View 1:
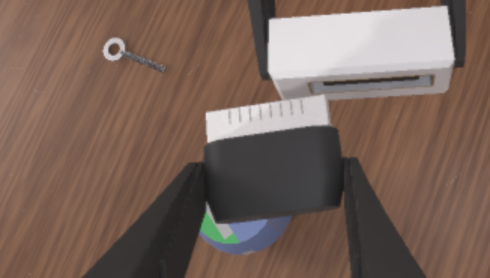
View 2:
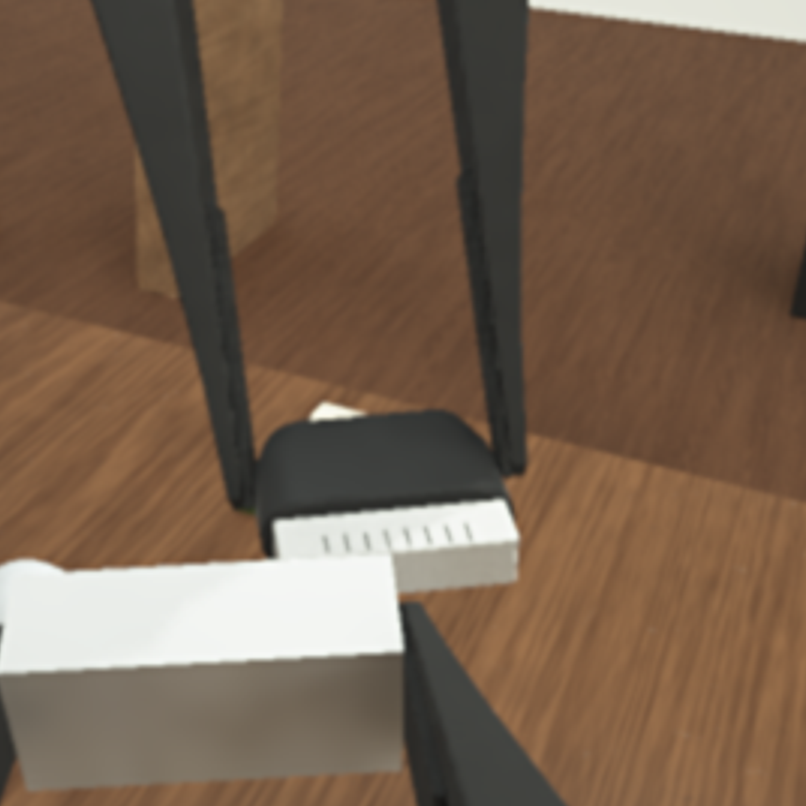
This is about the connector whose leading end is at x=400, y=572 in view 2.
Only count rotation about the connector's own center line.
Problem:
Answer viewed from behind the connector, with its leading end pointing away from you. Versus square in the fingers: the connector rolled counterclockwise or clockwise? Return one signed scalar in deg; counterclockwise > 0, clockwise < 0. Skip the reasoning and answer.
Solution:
+7
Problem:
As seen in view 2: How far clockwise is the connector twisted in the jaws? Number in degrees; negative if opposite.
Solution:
+7
